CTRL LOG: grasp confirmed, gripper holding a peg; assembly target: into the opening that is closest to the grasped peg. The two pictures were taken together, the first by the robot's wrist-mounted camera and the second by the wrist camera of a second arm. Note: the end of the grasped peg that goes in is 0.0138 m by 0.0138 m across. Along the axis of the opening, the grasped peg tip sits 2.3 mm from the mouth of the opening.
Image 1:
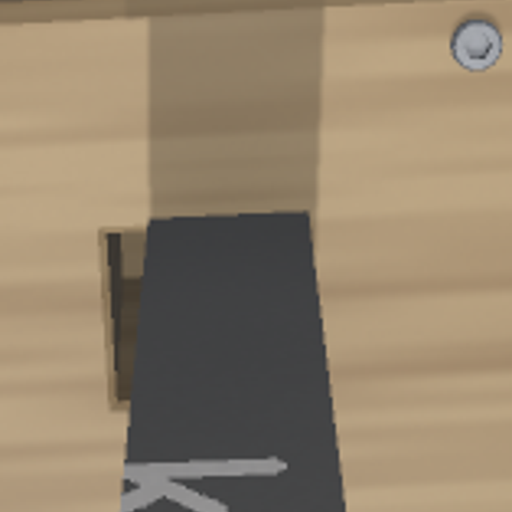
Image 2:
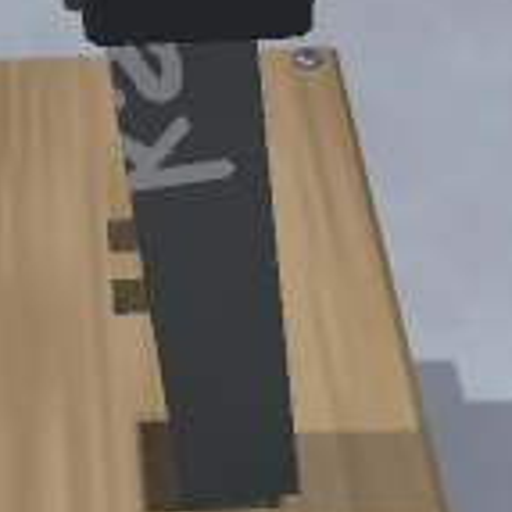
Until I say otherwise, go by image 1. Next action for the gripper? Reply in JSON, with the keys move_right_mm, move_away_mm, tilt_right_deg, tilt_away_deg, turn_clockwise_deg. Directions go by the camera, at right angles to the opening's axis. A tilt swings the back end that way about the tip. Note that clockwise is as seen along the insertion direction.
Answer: {"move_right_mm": -3.1, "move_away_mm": 2.8, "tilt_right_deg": 3, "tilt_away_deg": -7, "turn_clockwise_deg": 1}
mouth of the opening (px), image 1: [199, 316]
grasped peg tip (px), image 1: [231, 288]
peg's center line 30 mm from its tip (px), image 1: [234, 450]
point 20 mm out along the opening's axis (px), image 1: [205, 390]
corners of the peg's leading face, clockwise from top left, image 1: [148, 218], [308, 210], [312, 357], [158, 363]
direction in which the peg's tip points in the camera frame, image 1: [0.04, -0.41, 0.91]
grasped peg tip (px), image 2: [235, 461]
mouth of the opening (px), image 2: [207, 459]
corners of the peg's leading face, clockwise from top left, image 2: [174, 431], [285, 415], [300, 493], [183, 510]
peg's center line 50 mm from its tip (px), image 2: [186, 90]
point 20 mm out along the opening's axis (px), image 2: [210, 334]
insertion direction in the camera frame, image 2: [-0.01, 0.64, 0.77]
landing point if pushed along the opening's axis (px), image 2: [235, 475]
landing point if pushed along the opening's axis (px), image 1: [230, 281]
